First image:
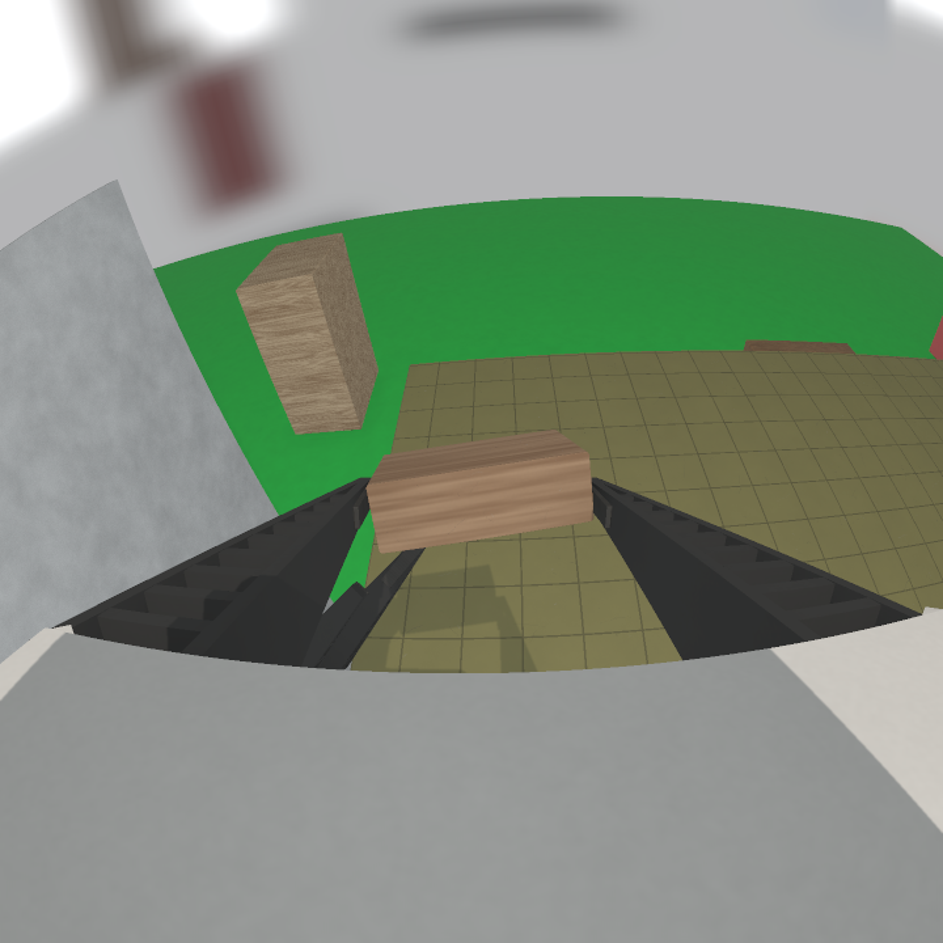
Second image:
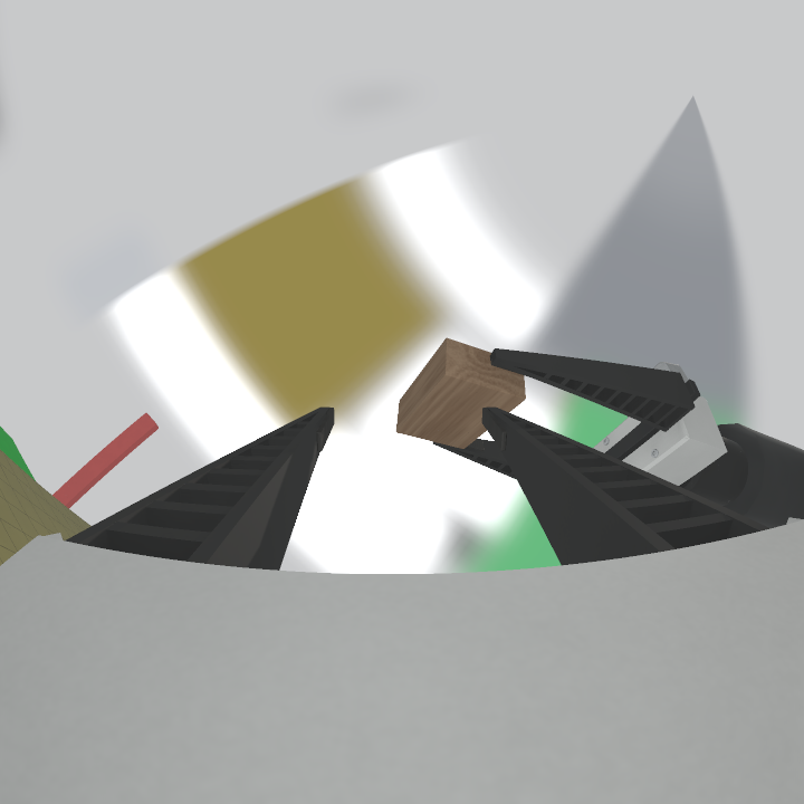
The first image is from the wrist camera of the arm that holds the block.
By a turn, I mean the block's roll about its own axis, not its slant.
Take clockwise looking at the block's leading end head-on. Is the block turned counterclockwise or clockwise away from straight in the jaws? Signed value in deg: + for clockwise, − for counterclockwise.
8.4
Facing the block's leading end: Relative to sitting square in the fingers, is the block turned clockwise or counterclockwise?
clockwise
